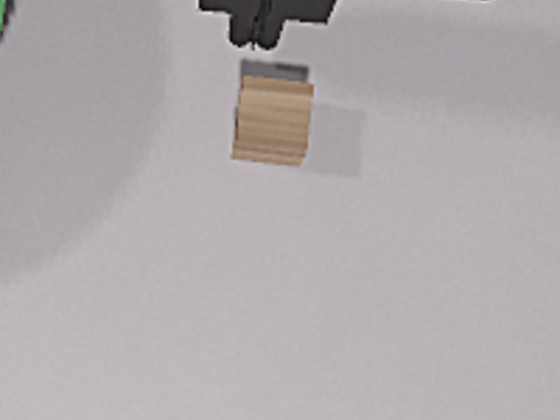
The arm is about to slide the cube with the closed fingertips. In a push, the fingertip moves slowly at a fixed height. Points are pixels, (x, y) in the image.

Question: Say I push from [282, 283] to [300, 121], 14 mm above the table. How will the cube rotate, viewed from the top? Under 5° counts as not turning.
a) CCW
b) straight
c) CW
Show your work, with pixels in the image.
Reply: In the image, it goes mostly up.
The center of mass is at [271, 122].
The push's line passes right of the center of mass.
Pushing up, right of the center of mass, turns it counterclockwise.
Answer: a
